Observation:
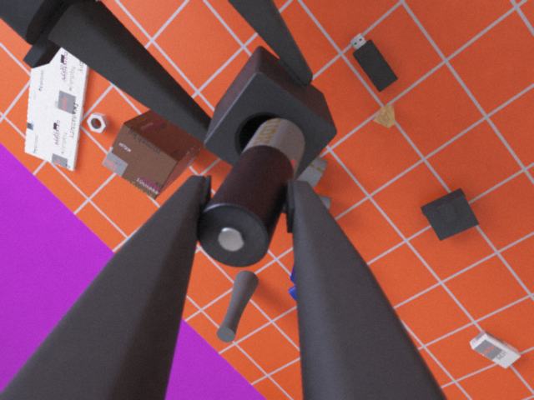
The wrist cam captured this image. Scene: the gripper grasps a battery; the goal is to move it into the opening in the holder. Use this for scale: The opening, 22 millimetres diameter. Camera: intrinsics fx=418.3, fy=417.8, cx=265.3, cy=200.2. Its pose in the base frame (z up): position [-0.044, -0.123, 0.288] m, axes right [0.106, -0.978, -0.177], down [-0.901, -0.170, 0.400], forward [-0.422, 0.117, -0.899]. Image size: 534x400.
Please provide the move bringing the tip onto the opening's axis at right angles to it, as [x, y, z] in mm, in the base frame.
[-1.2, 6.0, 1.0]

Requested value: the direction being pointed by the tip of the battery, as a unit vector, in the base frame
[0.11, -0.03, -0.99]

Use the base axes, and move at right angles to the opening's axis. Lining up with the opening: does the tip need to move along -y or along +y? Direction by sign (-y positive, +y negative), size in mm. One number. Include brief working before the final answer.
Move right ≈ -6.1 mm, along [0.14, -0.98, -0.17]
Move farther from the camera ≈ 0.4 mm, along [-0.98, -0.11, -0.14]
y: -6.1 × -0.98 + 0.4 × -0.11 = 5.9 mm
Answer: -5.9

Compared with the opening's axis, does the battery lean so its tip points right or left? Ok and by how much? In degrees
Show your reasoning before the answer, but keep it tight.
Tip at (279, 142)
50 mm back along its center line: (249, 201)
If it were straight, that would be at (283, 207)
The difference has a component of 33.8 px left
At about 3.2 px/mm, that's 33.8 / 3.2 = 10.6 mm
Its tail end leans asin(10.6 / 50) = 12° that way, so its tip points right
Answer: right, 12°

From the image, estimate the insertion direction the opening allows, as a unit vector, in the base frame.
[0.12, 0.19, -0.98]

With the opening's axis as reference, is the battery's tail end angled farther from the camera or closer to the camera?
closer

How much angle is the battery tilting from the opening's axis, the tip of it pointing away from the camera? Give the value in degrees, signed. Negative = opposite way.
2

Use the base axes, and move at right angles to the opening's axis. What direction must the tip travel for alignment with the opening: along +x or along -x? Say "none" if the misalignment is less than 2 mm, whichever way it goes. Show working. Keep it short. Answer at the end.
Move right ≈ -6.1 mm, along [0.14, -0.98, -0.17]
Move farther from the camera ≈ 0.4 mm, along [-0.98, -0.11, -0.14]
x: -6.1 × 0.14 + 0.4 × -0.98 = -1.2 mm
Answer: none

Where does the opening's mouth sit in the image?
(264, 141)

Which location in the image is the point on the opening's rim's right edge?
(291, 140)

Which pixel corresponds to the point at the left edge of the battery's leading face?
(255, 141)

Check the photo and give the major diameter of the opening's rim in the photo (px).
52 px

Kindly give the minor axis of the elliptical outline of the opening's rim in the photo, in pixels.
48 px

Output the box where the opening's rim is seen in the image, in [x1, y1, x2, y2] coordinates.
[238, 116, 291, 165]

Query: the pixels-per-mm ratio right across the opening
2.4

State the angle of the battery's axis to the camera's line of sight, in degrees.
24°

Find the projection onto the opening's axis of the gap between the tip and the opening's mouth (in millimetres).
2.2 mm

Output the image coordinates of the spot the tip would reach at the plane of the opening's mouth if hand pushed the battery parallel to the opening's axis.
(279, 140)

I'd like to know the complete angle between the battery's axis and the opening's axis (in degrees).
12°
